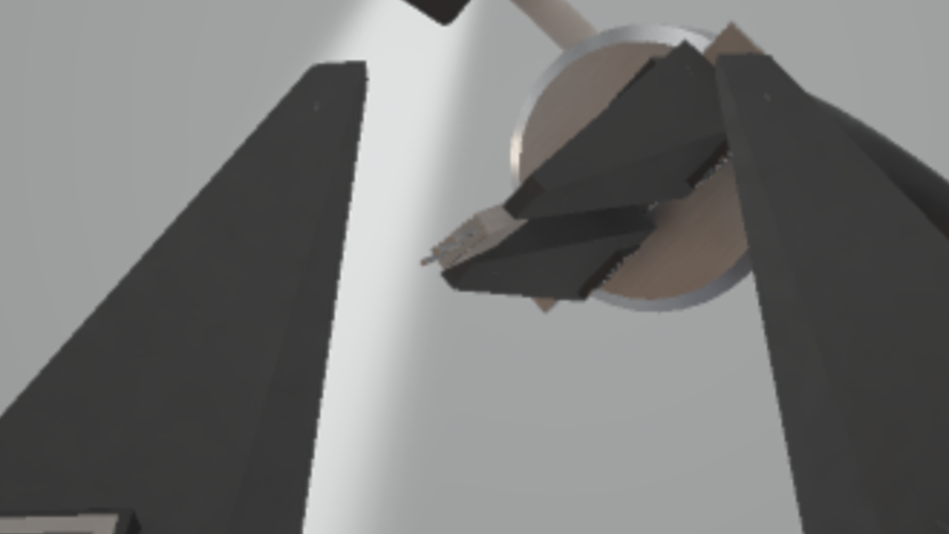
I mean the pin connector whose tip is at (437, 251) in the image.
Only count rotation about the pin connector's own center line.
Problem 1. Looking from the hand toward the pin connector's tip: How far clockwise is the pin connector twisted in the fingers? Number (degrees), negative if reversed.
-8

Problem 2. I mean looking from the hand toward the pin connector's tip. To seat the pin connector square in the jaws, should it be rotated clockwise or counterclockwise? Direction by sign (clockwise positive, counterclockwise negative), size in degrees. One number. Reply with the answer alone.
8
